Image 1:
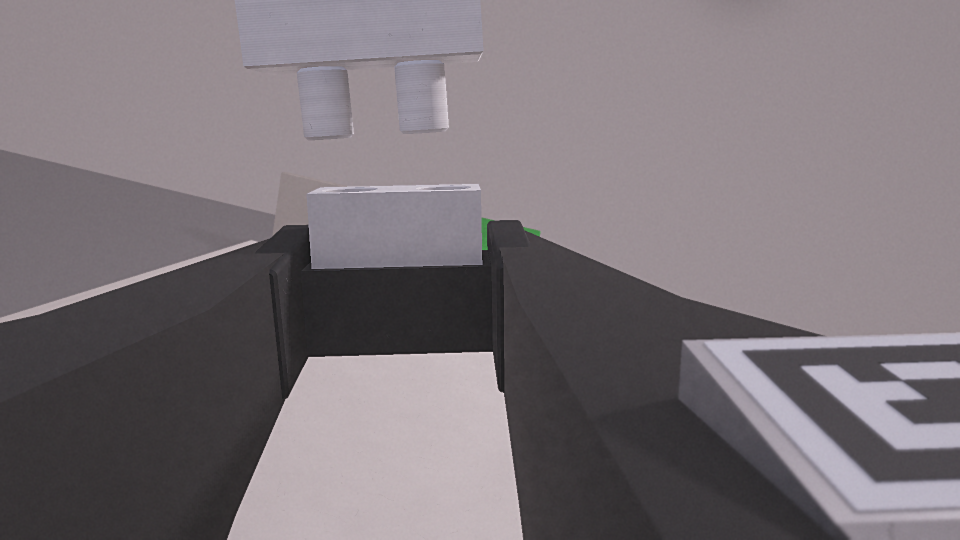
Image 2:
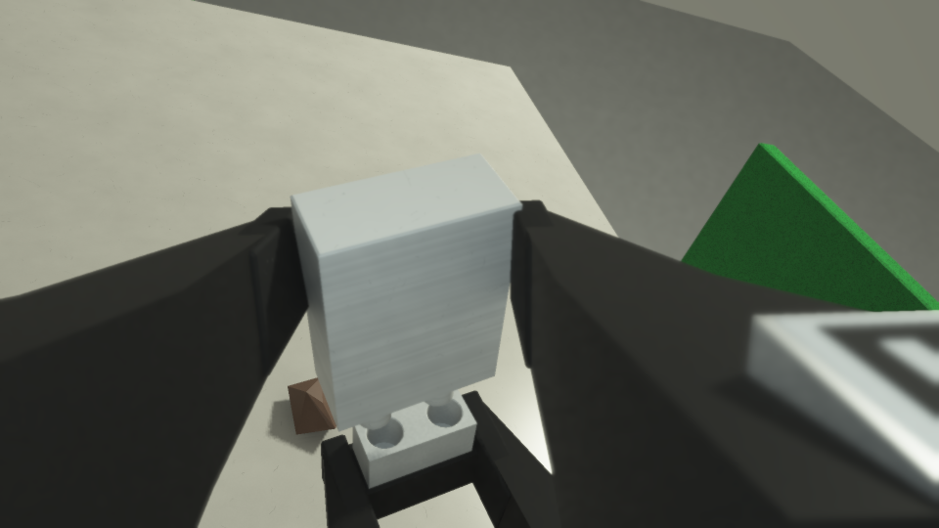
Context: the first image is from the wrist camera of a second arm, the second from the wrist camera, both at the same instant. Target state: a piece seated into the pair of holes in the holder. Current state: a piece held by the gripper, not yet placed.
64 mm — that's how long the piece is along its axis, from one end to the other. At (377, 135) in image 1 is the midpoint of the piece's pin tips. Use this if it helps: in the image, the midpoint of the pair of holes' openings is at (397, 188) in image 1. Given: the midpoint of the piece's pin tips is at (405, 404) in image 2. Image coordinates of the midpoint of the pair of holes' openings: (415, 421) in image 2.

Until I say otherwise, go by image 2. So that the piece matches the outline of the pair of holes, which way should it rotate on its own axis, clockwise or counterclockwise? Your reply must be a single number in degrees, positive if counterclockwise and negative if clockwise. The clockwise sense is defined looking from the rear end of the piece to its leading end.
0
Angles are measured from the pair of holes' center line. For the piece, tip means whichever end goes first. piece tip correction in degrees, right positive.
-2
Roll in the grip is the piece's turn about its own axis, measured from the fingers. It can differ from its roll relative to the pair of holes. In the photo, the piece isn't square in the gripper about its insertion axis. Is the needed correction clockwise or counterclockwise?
Clockwise
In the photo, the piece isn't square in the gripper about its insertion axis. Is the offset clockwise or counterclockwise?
Counterclockwise
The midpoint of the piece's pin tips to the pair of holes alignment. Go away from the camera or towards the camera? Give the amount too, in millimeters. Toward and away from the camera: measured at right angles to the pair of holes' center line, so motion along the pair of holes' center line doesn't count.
Away, 1.4 mm
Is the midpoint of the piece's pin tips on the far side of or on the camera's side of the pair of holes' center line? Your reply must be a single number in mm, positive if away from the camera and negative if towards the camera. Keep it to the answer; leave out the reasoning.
-1.4
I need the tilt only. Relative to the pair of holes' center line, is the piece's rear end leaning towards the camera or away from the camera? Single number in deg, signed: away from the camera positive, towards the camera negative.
-2
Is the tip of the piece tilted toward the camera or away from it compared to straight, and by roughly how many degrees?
Away from the camera, 2°
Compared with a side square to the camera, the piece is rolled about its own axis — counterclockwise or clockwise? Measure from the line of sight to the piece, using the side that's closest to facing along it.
Counterclockwise
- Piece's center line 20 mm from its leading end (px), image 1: (365, 13)
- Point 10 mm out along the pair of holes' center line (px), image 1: (394, 130)
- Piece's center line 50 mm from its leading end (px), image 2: (407, 255)
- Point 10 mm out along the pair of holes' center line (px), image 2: (417, 398)
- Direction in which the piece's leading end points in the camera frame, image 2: [-0.07, 0.71, 0.70]
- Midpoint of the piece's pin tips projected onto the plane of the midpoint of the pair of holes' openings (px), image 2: (404, 425)
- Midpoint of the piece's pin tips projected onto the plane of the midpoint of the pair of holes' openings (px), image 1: (379, 189)
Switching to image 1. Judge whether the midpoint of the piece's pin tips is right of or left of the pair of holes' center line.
Left
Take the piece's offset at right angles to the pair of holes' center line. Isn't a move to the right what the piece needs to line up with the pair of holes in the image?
Yes
